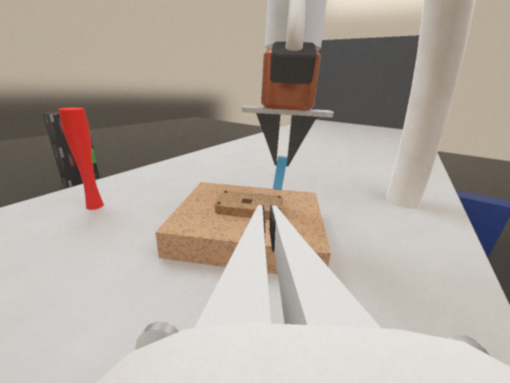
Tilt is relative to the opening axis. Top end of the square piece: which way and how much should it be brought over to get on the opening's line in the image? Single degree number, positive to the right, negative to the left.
-4.7°

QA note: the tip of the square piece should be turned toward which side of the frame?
Right

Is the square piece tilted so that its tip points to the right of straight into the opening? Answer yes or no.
no

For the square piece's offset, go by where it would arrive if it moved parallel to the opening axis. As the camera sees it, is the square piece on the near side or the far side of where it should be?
the far side

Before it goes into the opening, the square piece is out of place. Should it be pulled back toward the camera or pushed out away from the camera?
Pulled back

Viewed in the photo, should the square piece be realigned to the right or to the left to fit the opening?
Left

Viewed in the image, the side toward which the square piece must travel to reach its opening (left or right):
Left
